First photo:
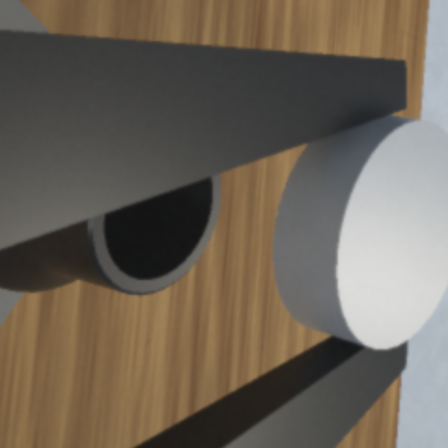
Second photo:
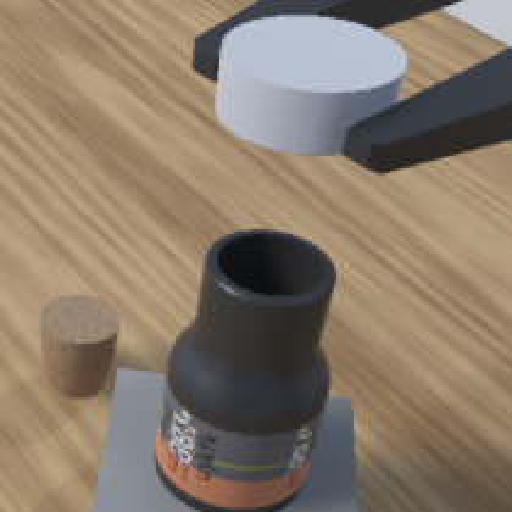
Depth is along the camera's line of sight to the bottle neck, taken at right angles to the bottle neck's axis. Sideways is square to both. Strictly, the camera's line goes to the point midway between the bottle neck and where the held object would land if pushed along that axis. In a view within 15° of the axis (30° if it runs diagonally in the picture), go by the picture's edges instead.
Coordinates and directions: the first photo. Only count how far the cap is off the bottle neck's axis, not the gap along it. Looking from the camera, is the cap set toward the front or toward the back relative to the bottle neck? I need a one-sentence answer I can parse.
It is set toward the back.
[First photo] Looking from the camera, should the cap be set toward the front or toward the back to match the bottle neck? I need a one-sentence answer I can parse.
It should be set toward the front.
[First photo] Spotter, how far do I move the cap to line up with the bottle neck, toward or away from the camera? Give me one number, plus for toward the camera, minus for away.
+2.4 mm
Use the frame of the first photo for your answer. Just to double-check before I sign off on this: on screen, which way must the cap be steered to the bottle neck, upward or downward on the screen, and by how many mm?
Downward, 4.5 mm
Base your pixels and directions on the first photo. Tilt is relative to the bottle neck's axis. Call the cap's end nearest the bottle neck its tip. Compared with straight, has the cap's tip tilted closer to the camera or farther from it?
Closer to the camera.
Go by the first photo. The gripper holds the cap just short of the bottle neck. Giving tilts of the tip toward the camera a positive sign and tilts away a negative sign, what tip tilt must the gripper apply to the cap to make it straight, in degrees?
-2°
